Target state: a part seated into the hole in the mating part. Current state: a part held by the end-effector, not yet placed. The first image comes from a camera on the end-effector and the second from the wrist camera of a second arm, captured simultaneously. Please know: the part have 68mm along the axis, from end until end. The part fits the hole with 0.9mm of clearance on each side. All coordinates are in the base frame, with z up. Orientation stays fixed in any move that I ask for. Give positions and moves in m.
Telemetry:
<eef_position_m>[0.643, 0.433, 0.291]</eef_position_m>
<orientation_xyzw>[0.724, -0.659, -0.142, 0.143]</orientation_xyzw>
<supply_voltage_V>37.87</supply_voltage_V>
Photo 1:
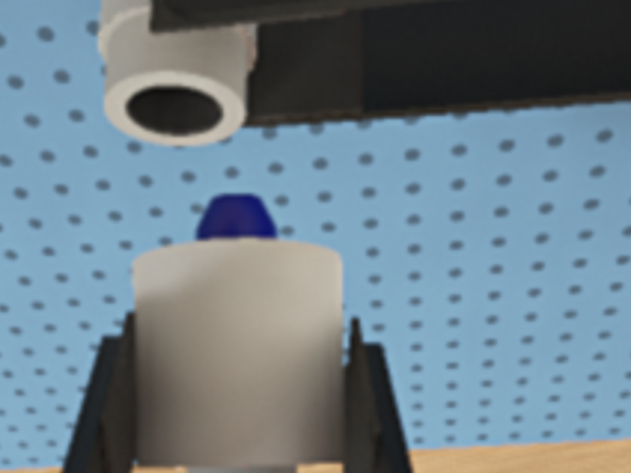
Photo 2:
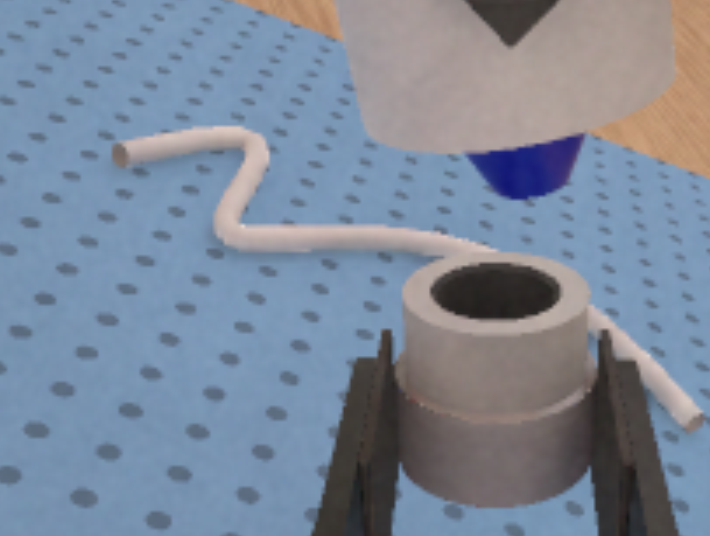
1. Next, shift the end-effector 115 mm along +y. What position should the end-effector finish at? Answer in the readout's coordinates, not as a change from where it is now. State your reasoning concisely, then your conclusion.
Now at [0.643, 0.433, 0.291]
Move by [0.000, 0.115, 0.000]
x: 0.643 + 0.000 = 0.643
y: 0.433 + 0.115 = 0.548
z: 0.291 + 0.000 = 0.291
Final answer: [0.643, 0.548, 0.291]
